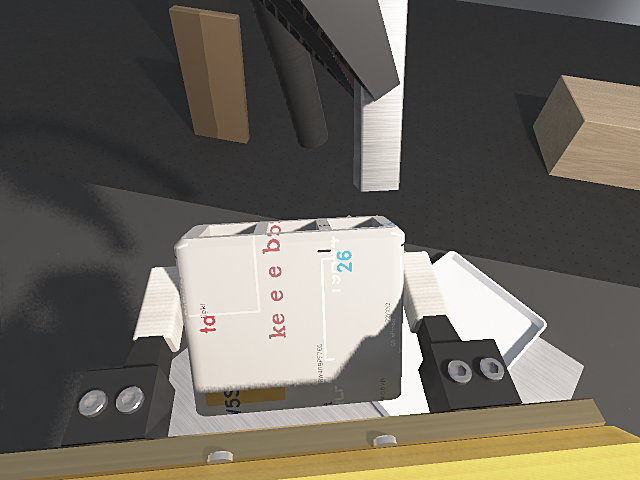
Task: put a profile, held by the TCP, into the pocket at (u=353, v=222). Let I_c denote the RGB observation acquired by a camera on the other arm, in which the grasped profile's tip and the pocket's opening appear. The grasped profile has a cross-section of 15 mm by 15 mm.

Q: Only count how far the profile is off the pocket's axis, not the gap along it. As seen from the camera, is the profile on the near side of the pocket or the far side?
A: far
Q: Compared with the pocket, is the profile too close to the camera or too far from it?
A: Too far
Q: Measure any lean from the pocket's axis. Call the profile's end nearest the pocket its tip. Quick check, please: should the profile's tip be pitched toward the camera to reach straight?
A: Yes
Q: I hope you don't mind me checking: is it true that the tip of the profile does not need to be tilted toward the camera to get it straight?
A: No
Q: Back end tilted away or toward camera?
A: toward
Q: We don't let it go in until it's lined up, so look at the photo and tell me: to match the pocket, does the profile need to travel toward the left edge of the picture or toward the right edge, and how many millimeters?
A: Toward the left edge, 8 mm
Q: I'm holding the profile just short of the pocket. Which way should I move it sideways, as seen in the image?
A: Left.
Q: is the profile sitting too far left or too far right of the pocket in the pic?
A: too far right
